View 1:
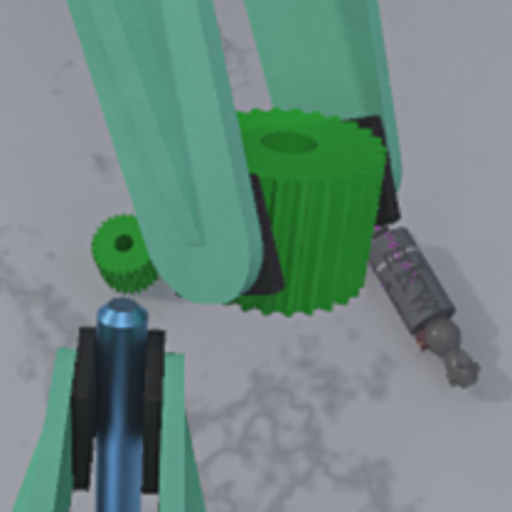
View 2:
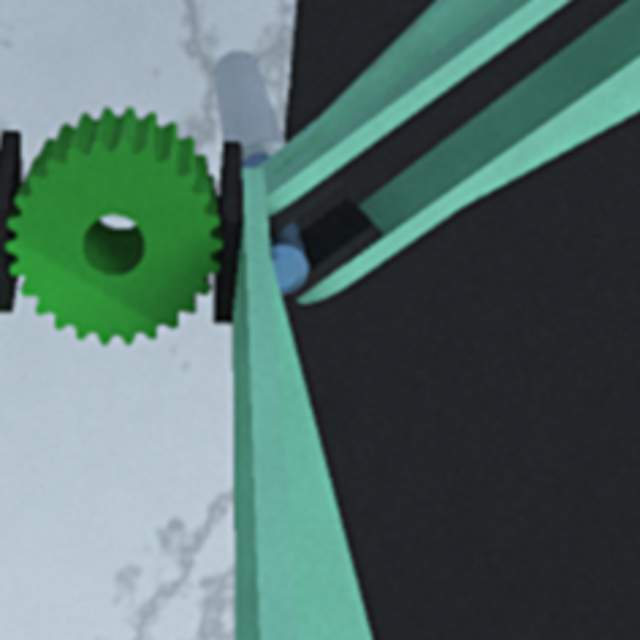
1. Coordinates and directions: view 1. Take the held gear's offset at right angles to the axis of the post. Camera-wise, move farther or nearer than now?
Nearer
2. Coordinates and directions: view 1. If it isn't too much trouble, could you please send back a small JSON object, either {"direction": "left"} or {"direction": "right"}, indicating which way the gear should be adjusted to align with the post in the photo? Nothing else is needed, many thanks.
{"direction": "left"}
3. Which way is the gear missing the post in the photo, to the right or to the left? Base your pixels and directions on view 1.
It's missing it to the right.
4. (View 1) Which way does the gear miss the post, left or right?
right
